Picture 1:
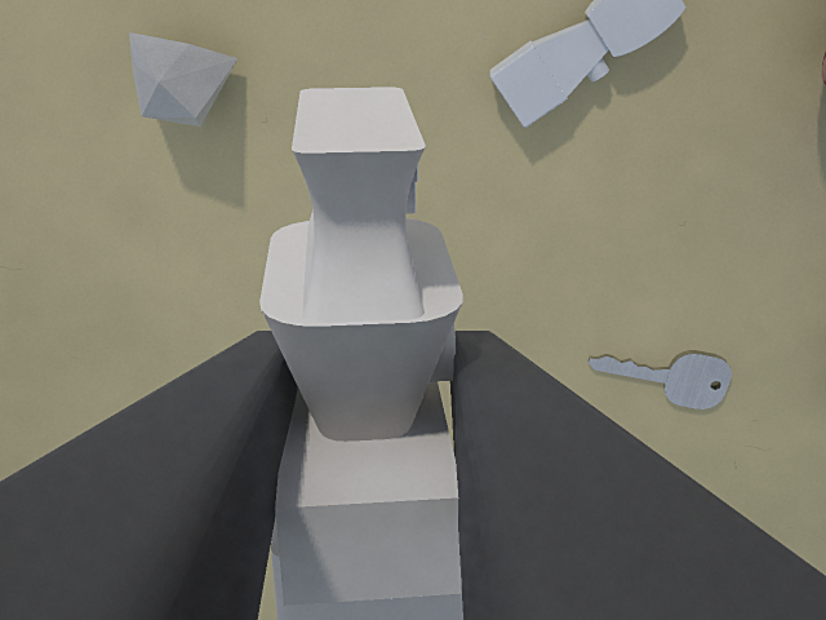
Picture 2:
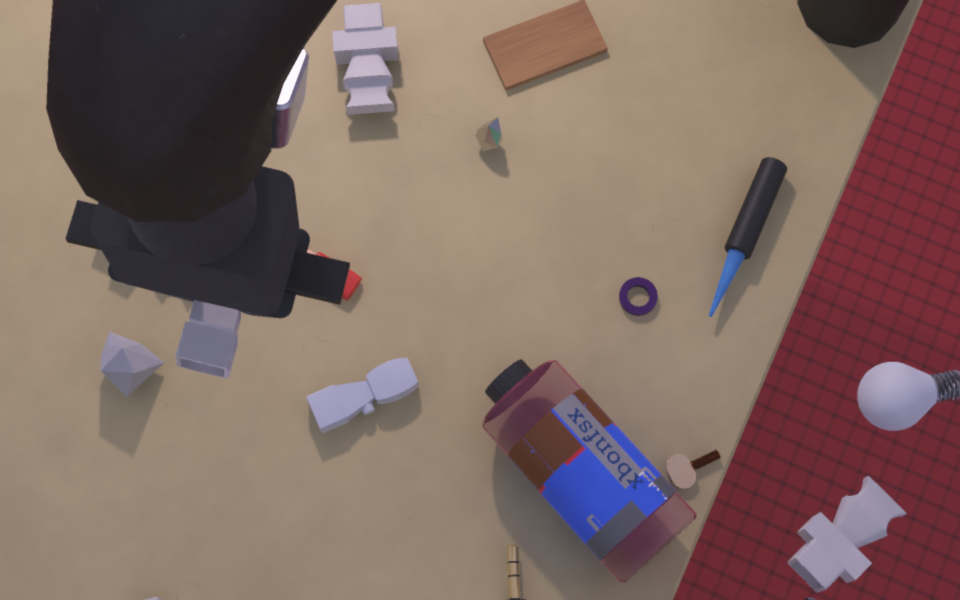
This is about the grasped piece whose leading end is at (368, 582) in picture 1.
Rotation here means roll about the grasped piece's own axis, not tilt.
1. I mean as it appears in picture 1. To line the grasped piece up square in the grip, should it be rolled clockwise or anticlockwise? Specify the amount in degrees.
clockwise, 5°
